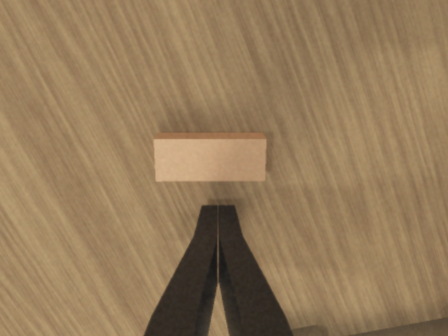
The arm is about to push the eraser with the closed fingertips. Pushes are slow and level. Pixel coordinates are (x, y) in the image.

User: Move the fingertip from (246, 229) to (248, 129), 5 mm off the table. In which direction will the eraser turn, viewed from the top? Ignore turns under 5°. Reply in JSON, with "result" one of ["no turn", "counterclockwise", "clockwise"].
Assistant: {"result": "counterclockwise"}
